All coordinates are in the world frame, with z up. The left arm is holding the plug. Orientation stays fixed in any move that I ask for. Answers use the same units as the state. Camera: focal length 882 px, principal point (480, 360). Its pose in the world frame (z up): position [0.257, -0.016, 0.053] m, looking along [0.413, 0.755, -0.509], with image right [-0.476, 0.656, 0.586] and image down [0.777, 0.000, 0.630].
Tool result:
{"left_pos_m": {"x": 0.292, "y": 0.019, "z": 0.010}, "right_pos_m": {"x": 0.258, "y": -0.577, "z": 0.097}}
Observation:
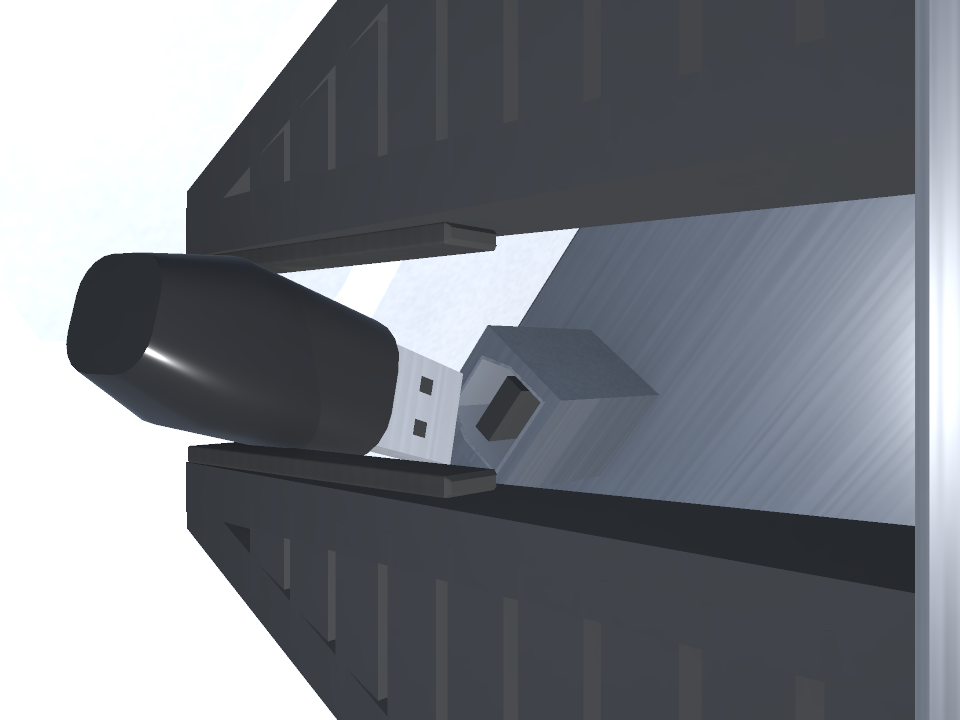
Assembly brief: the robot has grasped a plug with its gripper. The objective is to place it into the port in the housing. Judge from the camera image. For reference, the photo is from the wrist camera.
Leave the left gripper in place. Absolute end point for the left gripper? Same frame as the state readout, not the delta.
{"x": 0.292, "y": 0.019, "z": 0.010}
